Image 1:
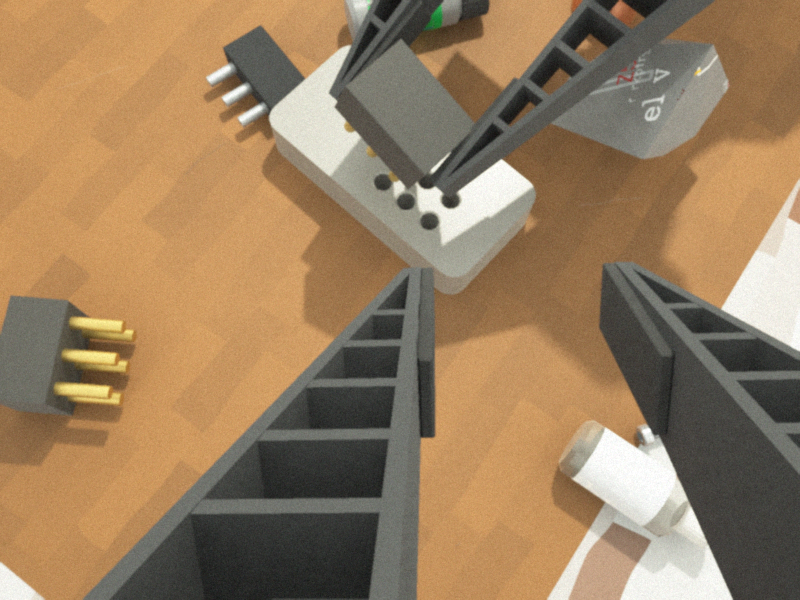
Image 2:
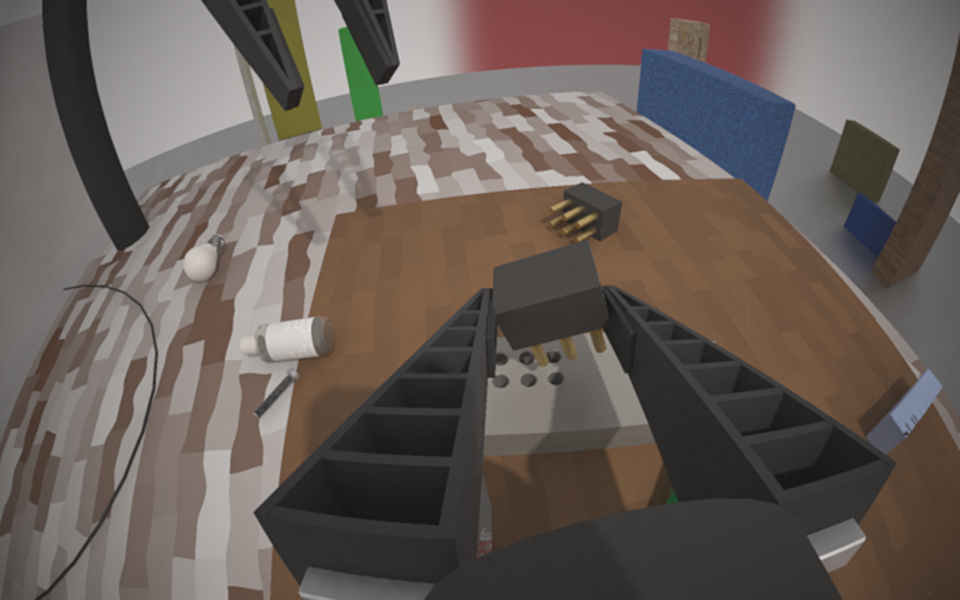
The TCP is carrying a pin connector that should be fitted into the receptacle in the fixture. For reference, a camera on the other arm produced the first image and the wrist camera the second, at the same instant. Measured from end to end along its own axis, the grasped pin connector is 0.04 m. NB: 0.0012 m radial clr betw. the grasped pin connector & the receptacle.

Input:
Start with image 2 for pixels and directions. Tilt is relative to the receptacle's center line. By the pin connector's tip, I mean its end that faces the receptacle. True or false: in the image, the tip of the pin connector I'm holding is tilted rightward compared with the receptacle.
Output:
True
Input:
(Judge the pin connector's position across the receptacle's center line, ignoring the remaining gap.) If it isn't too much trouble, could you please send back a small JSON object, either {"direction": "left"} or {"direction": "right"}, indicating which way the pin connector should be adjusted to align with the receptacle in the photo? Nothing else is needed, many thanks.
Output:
{"direction": "left"}
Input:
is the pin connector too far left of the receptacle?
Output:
no
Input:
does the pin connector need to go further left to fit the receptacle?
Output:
yes
